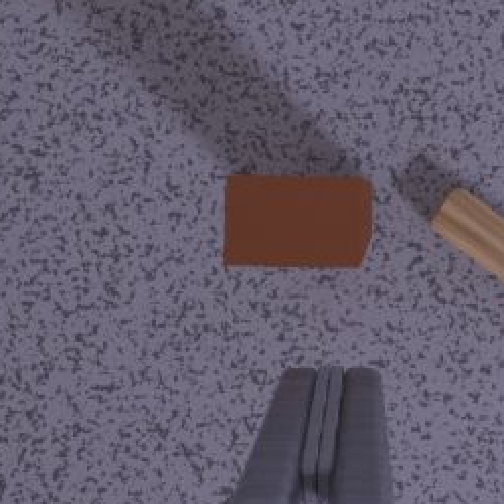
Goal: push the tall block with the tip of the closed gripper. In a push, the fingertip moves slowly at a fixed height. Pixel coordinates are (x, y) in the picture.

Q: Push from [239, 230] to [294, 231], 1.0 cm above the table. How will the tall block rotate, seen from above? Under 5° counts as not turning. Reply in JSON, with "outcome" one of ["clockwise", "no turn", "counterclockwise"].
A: {"outcome": "counterclockwise"}
